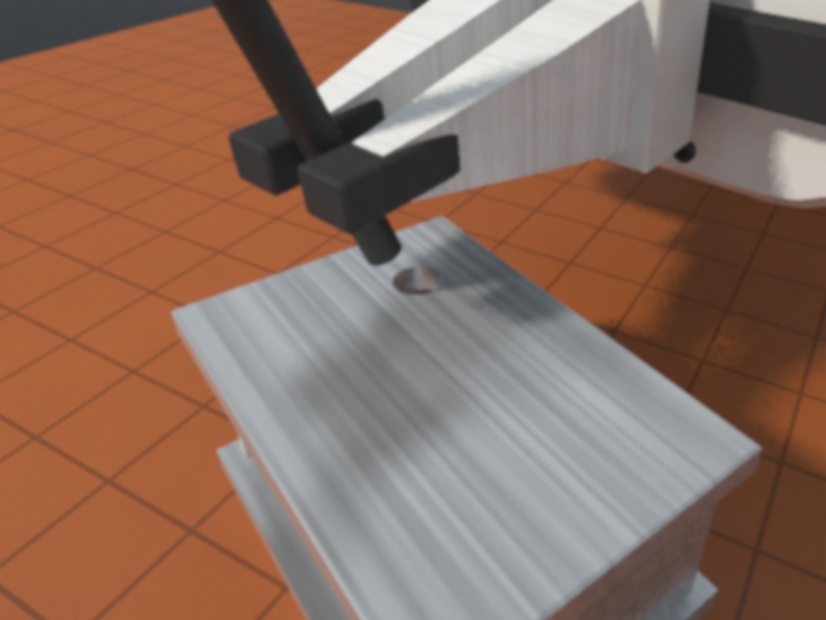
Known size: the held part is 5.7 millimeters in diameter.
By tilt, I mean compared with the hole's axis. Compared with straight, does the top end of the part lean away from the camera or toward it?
toward

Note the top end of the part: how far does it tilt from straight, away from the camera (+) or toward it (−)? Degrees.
-3°

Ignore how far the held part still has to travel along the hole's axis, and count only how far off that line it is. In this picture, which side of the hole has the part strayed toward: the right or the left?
It has strayed toward the left.

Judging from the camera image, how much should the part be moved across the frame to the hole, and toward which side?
5 mm toward the right

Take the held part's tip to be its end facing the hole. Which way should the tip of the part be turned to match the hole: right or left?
Left

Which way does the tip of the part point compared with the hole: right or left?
Right

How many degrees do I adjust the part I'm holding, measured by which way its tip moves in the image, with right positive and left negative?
-19°

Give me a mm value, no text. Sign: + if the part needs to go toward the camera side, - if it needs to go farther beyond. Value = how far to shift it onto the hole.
-2

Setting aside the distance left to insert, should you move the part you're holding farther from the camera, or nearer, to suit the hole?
Farther
